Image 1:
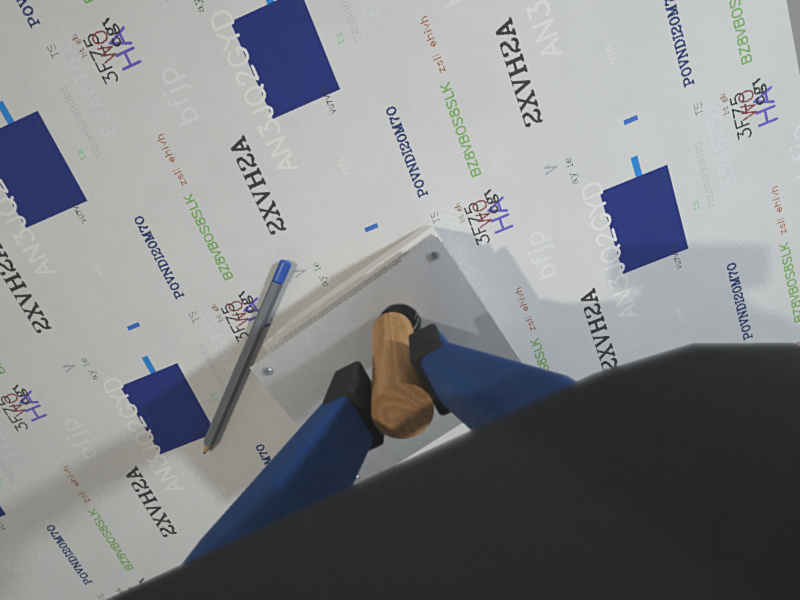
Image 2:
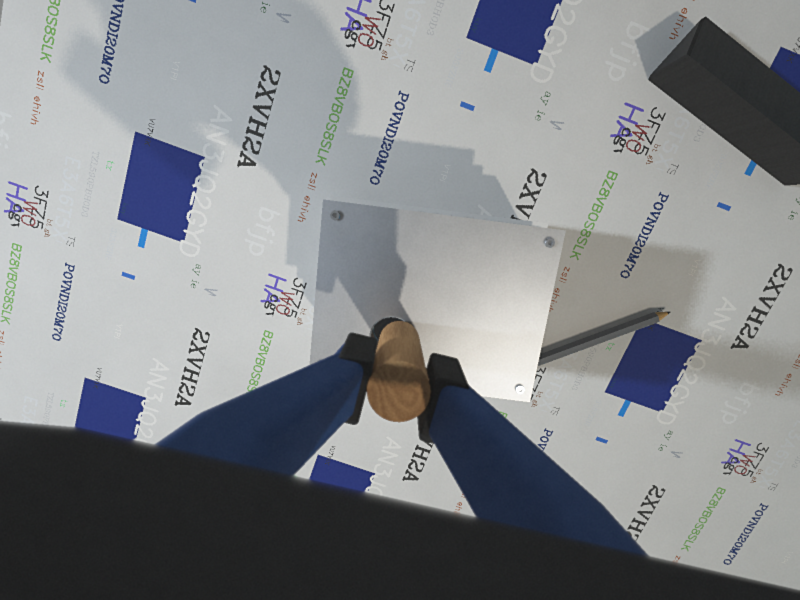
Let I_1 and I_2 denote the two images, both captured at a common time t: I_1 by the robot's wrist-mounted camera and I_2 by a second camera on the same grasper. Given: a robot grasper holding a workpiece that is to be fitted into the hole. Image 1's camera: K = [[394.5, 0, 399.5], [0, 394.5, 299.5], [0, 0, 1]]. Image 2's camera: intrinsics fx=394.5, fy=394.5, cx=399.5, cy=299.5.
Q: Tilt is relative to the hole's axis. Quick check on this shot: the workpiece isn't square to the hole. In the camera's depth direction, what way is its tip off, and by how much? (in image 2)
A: Away from the camera, 5°
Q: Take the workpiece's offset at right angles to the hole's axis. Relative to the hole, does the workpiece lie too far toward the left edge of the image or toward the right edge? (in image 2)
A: It lies too far toward the right edge.
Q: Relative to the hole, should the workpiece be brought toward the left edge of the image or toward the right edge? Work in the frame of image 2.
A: It should be brought toward the left edge.
